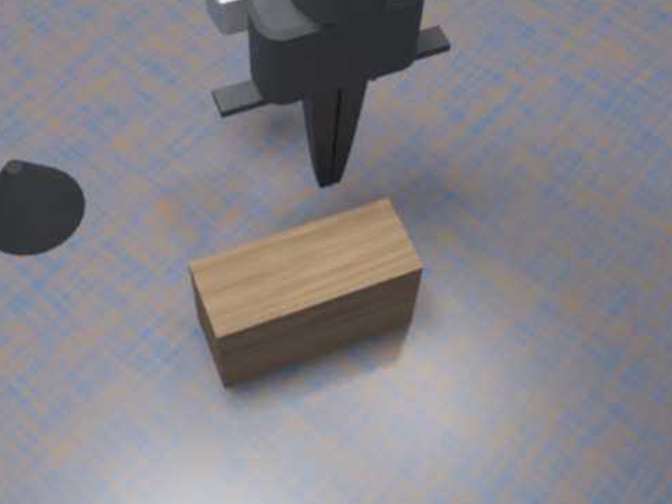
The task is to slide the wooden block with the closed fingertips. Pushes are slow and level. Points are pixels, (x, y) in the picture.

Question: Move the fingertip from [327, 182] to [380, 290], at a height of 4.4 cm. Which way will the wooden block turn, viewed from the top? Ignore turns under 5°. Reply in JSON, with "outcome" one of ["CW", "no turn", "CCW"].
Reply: {"outcome": "CW"}
